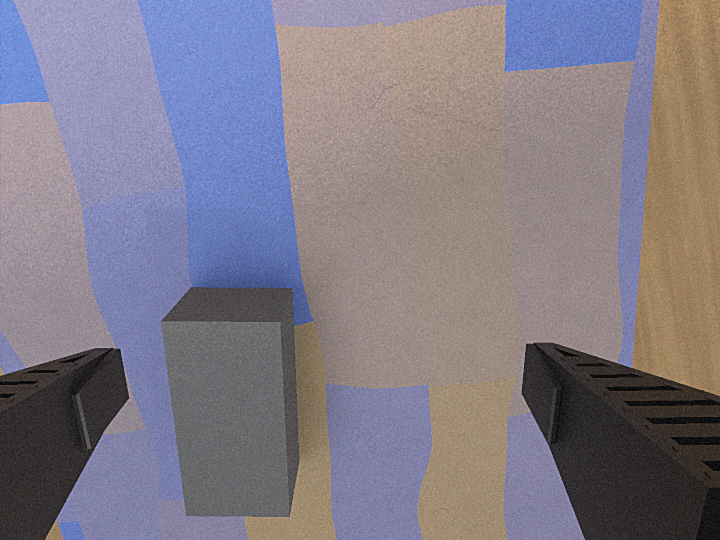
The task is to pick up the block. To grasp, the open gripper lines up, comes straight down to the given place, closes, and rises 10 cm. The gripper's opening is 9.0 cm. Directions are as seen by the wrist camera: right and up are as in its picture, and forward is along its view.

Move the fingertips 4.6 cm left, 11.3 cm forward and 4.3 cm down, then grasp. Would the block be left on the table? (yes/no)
no
